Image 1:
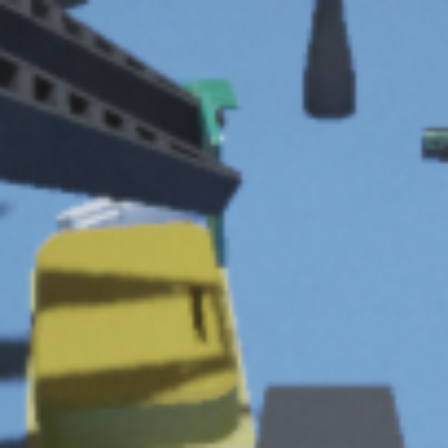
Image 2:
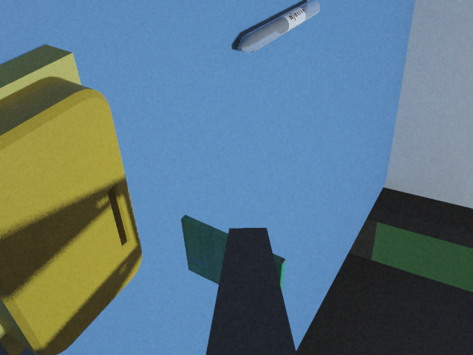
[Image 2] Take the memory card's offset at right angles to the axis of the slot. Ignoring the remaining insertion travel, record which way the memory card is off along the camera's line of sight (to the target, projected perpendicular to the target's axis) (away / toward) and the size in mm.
Away, 5 mm
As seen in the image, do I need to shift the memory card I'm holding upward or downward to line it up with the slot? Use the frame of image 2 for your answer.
downward
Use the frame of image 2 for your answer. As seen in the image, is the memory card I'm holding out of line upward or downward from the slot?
upward
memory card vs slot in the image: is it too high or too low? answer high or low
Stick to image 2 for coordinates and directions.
high
